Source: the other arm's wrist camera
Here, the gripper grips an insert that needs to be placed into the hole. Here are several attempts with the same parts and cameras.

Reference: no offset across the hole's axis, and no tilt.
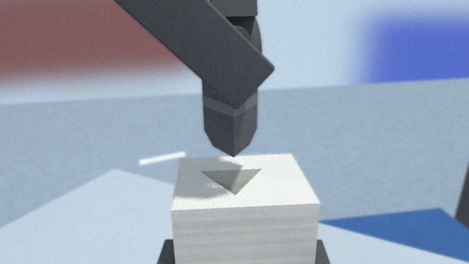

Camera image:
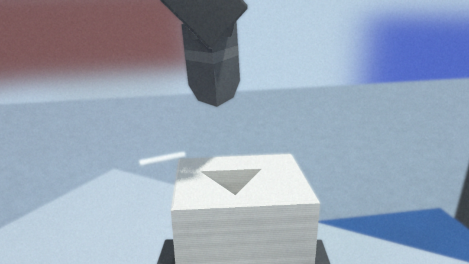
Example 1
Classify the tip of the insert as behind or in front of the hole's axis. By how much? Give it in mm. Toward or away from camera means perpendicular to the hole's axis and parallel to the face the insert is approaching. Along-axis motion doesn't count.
behind, 6.9 mm

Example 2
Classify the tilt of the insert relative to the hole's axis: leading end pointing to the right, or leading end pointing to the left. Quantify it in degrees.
right, 3 degrees

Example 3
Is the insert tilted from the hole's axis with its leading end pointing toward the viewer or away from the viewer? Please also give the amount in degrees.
0 degrees

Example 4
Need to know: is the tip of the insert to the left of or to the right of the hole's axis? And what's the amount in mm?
left, 4.0 mm

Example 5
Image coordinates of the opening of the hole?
(232, 177)

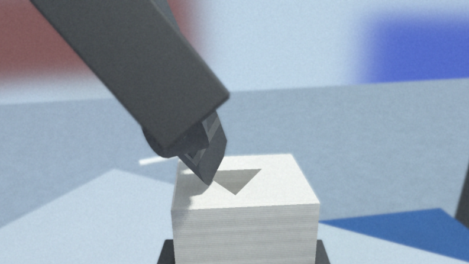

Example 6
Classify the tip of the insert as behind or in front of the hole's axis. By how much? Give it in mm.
in front, 0.7 mm

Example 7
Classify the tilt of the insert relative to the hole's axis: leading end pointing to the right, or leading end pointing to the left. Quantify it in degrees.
right, 14 degrees

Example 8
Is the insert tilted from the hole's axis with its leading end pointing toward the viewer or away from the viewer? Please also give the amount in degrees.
away, 25 degrees

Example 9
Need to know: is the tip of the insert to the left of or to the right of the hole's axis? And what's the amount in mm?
left, 6.8 mm

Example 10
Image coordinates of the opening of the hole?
(232, 177)

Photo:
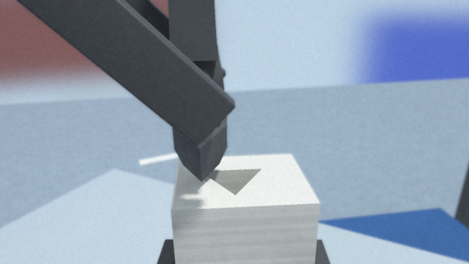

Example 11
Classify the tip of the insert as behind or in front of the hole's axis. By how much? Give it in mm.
in front, 0.4 mm

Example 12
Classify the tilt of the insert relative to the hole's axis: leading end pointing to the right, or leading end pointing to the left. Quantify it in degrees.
0 degrees

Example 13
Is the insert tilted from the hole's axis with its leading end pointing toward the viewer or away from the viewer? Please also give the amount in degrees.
away, 8 degrees

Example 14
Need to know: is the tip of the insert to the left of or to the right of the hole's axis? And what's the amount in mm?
left, 8.4 mm

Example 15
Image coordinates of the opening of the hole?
(232, 177)

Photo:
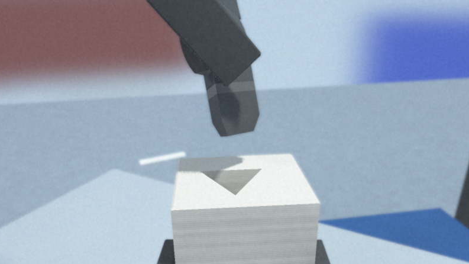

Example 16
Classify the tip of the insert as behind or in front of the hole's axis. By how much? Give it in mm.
behind, 6.0 mm

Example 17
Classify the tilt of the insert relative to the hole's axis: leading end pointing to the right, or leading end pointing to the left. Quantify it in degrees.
right, 9 degrees

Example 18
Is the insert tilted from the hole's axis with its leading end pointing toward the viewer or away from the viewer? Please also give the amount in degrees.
toward, 18 degrees

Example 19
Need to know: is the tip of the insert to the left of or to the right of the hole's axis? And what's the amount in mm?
right, 0.6 mm

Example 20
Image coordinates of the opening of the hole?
(232, 177)

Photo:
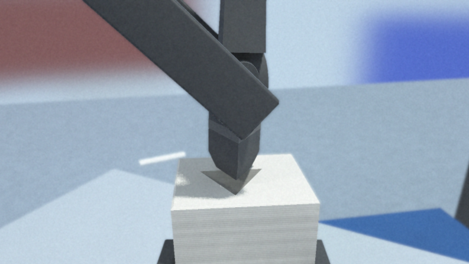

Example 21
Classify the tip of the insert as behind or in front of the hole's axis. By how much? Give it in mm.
behind, 1.7 mm

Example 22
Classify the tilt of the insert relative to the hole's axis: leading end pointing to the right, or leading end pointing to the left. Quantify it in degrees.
left, 2 degrees

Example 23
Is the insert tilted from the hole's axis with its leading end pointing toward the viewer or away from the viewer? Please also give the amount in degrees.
0 degrees

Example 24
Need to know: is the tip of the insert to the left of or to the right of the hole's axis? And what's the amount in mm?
right, 0.6 mm

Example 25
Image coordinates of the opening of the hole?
(232, 177)

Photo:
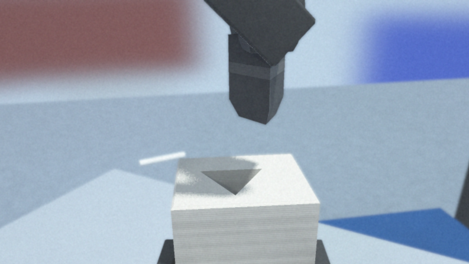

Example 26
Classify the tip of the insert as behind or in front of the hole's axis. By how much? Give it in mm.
in front, 0.8 mm

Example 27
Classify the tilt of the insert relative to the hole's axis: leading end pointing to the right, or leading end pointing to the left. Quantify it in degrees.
0 degrees

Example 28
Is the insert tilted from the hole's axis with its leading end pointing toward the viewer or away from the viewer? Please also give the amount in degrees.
0 degrees

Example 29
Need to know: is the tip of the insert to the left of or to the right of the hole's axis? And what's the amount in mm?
right, 7.3 mm

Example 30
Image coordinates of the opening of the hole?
(232, 177)

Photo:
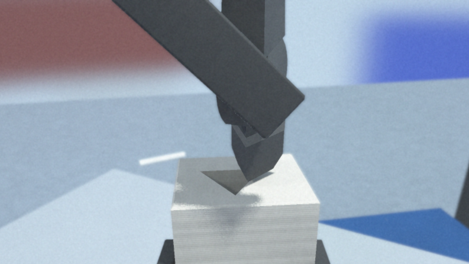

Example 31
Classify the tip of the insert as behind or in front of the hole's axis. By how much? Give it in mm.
in front, 0.2 mm

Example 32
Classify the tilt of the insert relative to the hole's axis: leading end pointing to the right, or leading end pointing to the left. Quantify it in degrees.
left, 1 degree

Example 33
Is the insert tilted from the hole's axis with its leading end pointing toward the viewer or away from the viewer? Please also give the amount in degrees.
away, 6 degrees

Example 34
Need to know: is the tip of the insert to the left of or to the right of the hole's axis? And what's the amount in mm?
right, 5.6 mm

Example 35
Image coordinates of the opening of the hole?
(232, 177)
